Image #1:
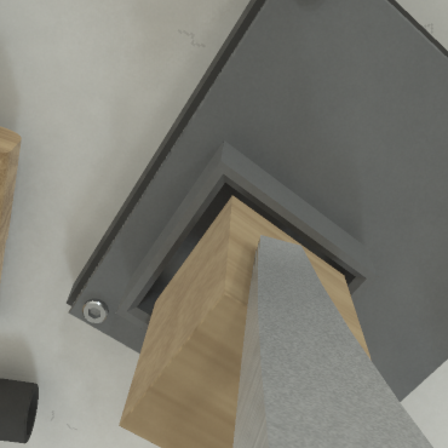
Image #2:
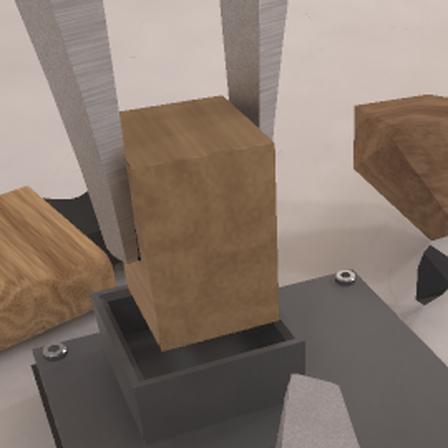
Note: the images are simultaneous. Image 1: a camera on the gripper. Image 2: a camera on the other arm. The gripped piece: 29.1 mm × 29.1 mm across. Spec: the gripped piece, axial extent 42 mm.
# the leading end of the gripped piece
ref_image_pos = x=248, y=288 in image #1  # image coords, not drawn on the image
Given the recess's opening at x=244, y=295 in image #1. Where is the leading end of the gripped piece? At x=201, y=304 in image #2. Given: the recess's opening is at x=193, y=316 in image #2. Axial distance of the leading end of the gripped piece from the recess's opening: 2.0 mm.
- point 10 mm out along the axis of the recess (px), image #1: x=244, y=317
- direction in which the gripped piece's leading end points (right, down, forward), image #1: [0.00, -0.54, 0.84]
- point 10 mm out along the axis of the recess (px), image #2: x=188, y=280
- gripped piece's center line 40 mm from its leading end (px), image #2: x=182, y=140
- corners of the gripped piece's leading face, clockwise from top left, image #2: x=128, y=288, x=235, y=263, x=279, y=321, x=162, y=352
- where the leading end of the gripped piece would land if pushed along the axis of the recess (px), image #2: x=202, y=311
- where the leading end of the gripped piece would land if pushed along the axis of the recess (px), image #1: x=248, y=284
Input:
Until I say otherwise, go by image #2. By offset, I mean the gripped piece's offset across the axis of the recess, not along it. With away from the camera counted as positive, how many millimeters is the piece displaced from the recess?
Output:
1.6 mm
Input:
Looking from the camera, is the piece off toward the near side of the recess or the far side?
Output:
Far side
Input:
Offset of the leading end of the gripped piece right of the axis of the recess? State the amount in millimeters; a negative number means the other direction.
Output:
2.4
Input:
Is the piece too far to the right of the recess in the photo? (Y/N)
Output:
Y
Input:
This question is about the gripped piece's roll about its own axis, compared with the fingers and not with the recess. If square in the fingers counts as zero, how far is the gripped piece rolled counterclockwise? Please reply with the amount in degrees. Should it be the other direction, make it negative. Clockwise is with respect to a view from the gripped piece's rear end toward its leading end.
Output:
-20.6
